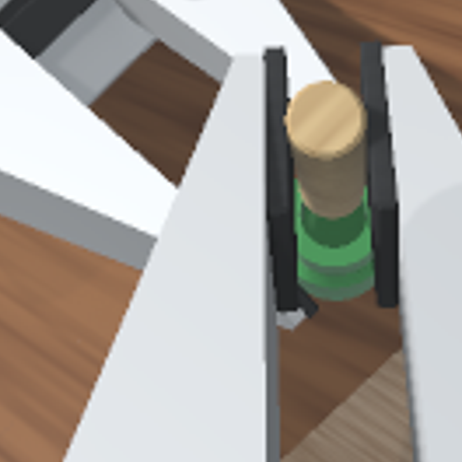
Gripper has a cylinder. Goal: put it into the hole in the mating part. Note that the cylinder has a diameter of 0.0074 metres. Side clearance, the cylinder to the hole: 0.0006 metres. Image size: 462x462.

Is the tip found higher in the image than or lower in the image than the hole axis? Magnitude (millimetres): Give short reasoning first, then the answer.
Tip at (332, 186), hole at (333, 214)
Gap along the axis ≈ 20.9 mm
Pushed straight in, it lands at (334, 218)
Its miss has a component of 4.5 px toward the bottom of the picture
Scale that way ≈ 7.82 px/mm
Offset = 4.5 / 7.82 = 0.6 mm
=> lower, 0.6 mm

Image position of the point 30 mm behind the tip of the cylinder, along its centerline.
(326, 124)

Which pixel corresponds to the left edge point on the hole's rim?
(300, 214)

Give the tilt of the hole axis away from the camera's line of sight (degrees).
10 degrees

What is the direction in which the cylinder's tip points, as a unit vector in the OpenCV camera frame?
[0.07, 0.33, 0.94]

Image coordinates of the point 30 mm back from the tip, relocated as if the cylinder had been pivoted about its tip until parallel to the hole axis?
(328, 124)
